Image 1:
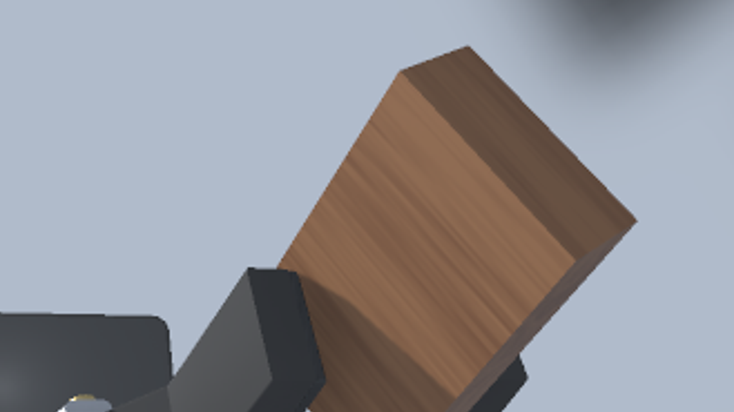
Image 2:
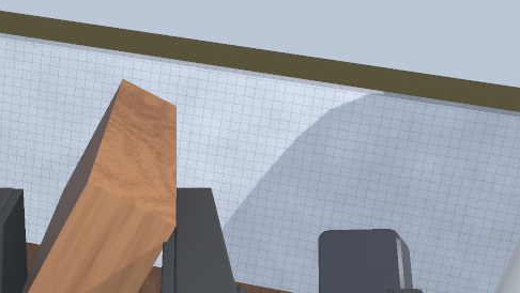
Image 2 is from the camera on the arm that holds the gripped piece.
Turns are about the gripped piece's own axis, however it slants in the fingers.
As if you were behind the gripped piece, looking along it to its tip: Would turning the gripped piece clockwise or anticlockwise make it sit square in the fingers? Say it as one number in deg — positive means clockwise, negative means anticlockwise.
-28
